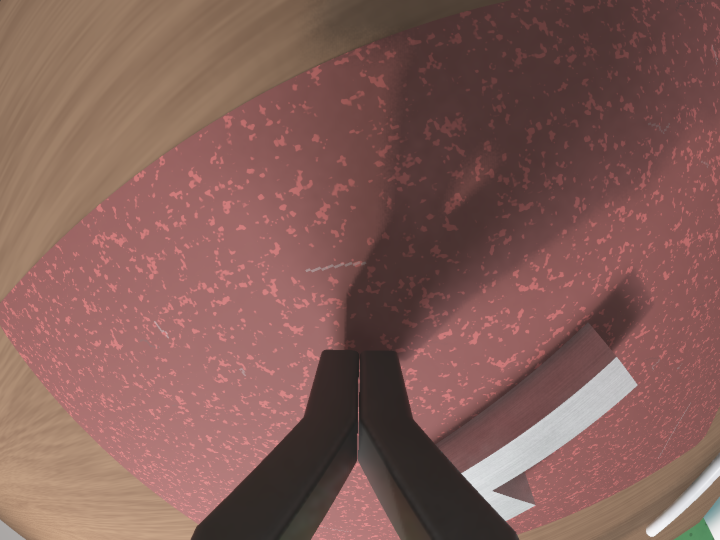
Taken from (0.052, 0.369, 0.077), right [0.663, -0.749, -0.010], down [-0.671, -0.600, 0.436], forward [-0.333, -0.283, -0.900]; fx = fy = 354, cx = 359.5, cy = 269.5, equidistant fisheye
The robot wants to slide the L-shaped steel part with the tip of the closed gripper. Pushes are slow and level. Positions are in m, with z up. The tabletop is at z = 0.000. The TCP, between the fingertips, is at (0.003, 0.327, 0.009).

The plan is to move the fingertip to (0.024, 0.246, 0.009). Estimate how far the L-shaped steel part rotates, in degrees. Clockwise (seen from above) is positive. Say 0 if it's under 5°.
44

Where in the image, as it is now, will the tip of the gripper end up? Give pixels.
(561, 441)

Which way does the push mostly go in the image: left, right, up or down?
right

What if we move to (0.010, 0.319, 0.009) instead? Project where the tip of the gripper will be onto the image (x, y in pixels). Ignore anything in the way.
(399, 381)

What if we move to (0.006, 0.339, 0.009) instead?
(328, 350)

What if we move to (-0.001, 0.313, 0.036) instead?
(392, 492)

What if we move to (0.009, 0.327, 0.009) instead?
(375, 365)
